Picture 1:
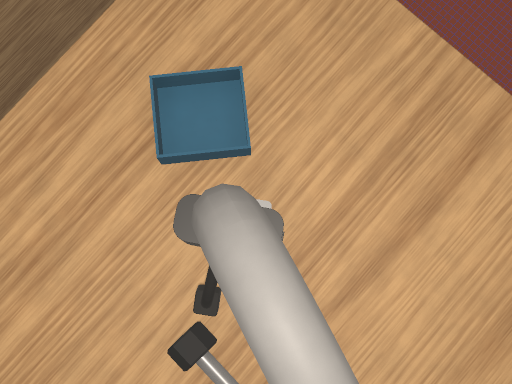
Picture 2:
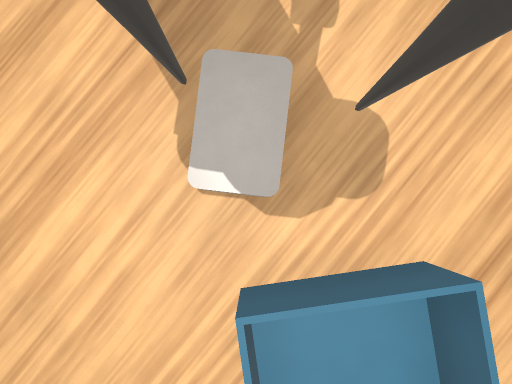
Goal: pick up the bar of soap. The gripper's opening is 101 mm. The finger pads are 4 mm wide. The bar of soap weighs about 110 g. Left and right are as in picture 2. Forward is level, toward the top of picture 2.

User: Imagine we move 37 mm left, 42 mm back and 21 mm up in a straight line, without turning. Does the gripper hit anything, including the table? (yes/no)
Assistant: no
